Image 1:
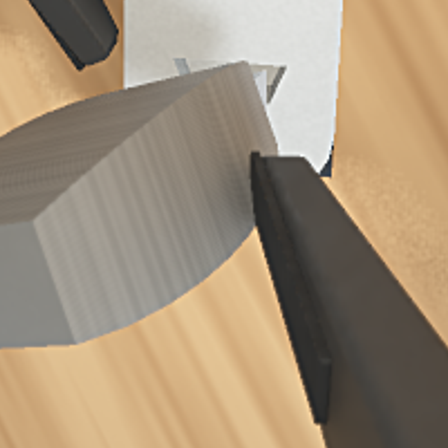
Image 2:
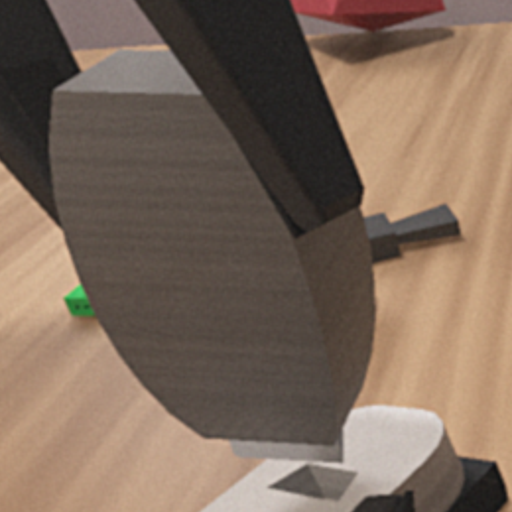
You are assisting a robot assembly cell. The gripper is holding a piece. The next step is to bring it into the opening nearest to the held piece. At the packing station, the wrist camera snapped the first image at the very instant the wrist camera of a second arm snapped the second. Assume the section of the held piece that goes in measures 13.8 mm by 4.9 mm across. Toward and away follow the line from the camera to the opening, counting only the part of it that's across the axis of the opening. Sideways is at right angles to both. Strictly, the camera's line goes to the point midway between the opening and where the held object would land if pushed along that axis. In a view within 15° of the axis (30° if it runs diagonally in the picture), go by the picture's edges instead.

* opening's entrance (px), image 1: (228, 81)
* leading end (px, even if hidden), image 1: (224, 99)
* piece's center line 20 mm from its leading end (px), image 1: (147, 159)
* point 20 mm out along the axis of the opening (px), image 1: (213, 155)
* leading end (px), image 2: (297, 446)
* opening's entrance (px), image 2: (316, 481)
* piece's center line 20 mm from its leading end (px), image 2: (254, 319)
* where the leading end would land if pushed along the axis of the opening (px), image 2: (316, 481)
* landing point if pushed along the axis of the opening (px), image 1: (228, 81)
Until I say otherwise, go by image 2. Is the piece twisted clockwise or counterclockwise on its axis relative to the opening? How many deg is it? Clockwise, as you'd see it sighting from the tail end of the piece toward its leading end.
24° counterclockwise
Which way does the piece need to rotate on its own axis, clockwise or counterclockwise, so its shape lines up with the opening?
clockwise
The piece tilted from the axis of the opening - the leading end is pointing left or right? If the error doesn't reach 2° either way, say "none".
left
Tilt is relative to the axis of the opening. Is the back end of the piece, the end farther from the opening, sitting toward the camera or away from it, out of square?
Toward the camera
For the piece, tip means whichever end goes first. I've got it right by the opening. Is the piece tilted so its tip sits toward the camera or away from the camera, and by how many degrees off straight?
Tip away from the camera, 18°
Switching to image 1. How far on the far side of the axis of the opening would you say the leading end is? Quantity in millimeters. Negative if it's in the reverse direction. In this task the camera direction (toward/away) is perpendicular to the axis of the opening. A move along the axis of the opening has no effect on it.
0
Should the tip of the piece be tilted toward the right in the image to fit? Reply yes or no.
no
